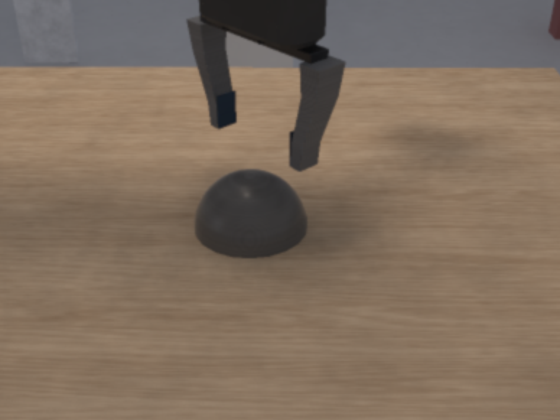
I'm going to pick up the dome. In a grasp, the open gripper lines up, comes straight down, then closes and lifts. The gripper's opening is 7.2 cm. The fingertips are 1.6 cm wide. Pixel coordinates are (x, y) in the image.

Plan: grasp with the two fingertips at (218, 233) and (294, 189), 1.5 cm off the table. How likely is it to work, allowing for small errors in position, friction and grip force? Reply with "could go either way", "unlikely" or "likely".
could go either way
